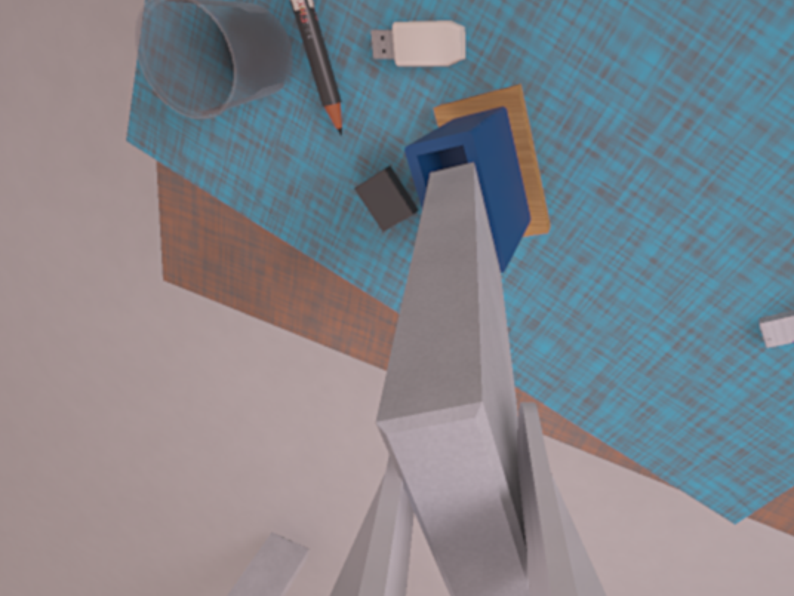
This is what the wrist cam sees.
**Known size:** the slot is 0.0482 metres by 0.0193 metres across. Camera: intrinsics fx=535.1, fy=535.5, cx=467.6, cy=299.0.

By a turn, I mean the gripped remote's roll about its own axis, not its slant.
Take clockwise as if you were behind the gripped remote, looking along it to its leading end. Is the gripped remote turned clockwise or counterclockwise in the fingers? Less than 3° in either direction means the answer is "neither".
Counterclockwise
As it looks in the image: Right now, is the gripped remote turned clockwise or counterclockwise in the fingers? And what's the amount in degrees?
14° counterclockwise
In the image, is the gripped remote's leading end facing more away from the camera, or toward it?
Away
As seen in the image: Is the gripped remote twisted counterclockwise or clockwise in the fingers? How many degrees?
14° counterclockwise
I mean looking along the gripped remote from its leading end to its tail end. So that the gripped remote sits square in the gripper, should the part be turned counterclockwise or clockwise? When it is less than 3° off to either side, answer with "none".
Counterclockwise
